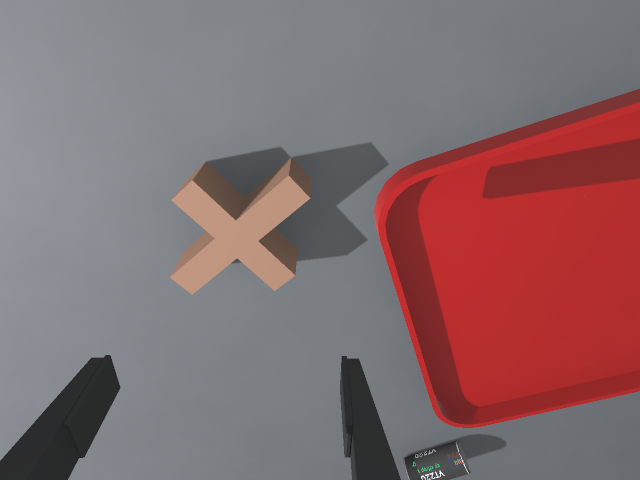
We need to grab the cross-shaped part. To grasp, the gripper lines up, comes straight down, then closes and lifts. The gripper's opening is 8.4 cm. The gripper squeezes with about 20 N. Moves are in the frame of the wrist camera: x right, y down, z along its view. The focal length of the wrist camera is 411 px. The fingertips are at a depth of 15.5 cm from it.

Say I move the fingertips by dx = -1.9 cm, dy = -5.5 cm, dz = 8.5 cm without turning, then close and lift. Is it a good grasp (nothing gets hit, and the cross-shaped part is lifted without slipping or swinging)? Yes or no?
Yes

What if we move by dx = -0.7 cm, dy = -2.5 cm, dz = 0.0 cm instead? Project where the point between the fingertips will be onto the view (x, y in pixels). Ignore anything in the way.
[211, 304]
